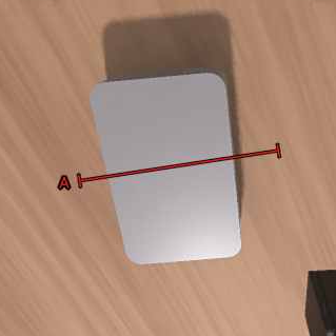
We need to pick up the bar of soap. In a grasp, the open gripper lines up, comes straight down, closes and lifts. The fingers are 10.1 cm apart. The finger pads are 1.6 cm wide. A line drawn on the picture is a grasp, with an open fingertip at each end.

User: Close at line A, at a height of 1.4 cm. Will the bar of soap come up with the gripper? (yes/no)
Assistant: yes
